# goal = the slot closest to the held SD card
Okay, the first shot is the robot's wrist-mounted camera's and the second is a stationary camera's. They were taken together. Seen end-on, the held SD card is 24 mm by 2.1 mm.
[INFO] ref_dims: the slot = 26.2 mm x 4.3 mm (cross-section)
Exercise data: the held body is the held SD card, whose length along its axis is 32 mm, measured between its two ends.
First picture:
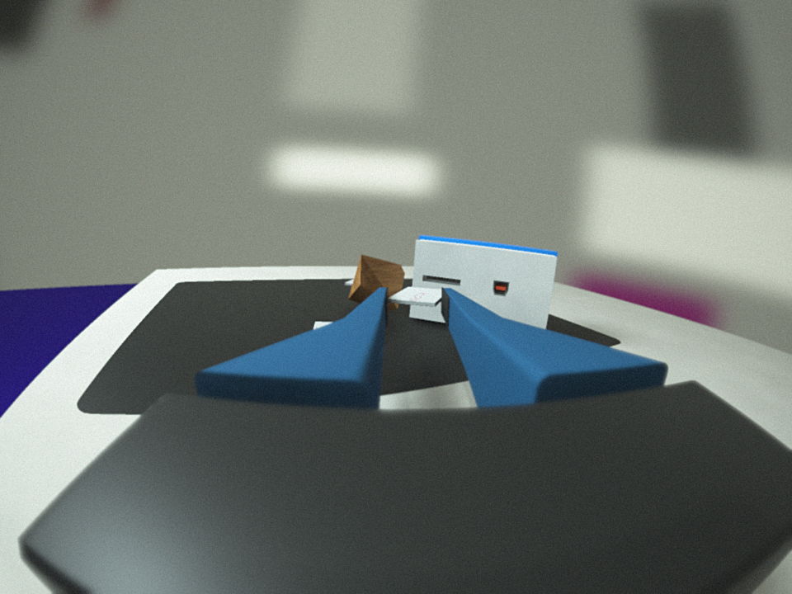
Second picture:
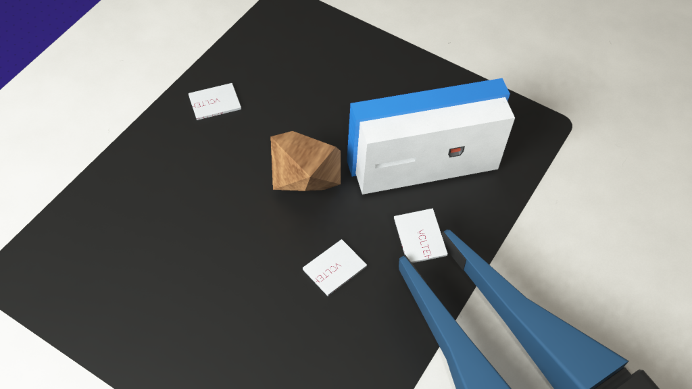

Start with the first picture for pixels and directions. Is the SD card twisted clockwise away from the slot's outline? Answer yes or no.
No
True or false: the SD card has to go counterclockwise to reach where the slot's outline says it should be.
False.
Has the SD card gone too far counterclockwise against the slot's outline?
Yes
